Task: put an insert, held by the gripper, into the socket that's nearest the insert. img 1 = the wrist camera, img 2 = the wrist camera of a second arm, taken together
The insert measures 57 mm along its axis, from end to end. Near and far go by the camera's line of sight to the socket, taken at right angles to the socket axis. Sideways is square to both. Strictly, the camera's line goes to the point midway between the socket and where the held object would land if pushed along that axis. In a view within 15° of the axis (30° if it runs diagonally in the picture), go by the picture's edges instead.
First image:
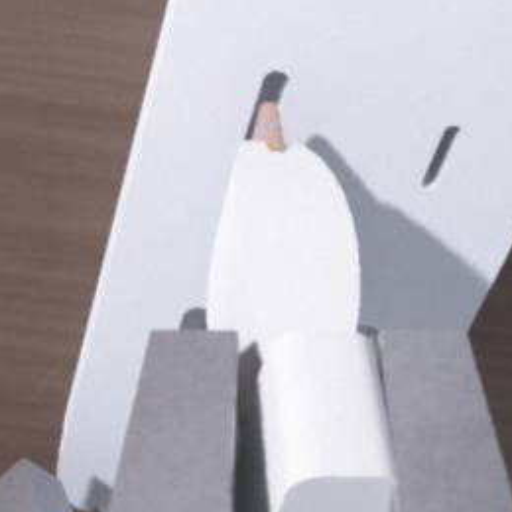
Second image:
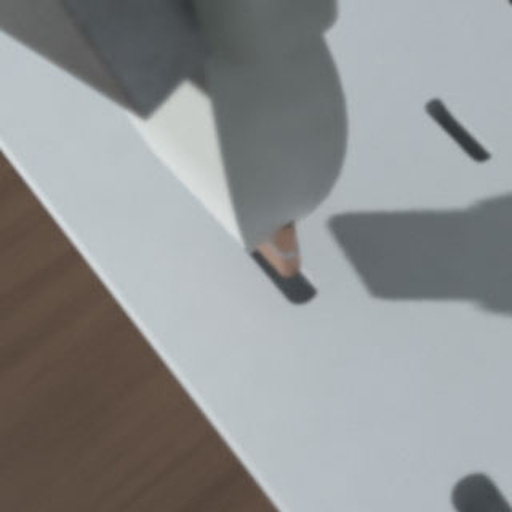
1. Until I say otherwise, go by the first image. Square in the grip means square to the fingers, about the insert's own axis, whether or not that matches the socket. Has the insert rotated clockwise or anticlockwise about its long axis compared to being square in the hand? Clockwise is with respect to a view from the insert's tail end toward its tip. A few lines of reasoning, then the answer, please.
Across its tip, its midline runs from (251, 141) to (268, 143)
Square in the fingers, that would run from (251, 143) to (268, 142)
So it's rolled about 12° clockwise
Answer: Clockwise

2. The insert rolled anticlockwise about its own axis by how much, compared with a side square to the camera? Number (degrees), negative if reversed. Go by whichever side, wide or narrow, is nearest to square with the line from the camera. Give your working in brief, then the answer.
Across its tip, its midline runs from (251, 141) to (268, 143)
Square to the camera, that would run from (251, 143) to (268, 141)
So it's rolled about 17° clockwise
Answer: -17

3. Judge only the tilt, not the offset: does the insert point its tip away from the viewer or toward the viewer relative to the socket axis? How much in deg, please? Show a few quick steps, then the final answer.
Tip at (259, 142)
50 mm back along its center line: (305, 489)
If it were straight, that would be at (270, 451)
The difference has a component of 44.8 px away from the viewer
At about 6.66 px/mm, that's 44.8 / 6.66 = 6.7 mm
Its tail end leans asin(6.7 / 50) = 8° that way, so its tip points toward the viewer
Answer: 8° toward

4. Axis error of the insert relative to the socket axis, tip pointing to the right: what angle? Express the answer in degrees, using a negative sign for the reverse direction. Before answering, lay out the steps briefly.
Tip at (259, 142)
50 mm back along its center line: (305, 489)
If it were straight, that would be at (270, 451)
The difference has a component of 33.7 px to the right
At about 10.39 px/mm, that's 33.7 / 10.39 = 3.2 mm
Its tail end leans asin(3.2 / 50) = 4° that way, so its tip points to the left
Answer: -4

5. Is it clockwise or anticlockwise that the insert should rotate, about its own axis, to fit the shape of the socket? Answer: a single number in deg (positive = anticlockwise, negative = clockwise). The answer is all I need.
-4

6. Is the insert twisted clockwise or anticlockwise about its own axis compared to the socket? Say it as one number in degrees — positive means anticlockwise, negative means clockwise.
4

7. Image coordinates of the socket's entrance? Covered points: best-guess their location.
(263, 120)

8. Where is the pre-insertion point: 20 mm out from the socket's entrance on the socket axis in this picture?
(267, 215)

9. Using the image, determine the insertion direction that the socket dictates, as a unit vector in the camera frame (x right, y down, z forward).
[-0.04, -0.58, 0.82]

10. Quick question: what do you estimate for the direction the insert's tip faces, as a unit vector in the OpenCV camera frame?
[-0.11, -0.68, 0.73]

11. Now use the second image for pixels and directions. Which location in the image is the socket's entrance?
(269, 253)

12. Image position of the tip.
(254, 230)

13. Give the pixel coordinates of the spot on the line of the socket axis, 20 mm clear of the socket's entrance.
(216, 136)

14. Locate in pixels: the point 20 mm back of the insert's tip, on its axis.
(228, 110)

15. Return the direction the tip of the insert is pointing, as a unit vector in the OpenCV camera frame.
[-0.08, 0.44, 0.89]

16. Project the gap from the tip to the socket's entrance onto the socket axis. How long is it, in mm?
5.0 mm

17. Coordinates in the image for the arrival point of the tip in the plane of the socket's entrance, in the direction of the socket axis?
(266, 257)

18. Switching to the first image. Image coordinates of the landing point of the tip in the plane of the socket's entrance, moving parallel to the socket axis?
(259, 121)
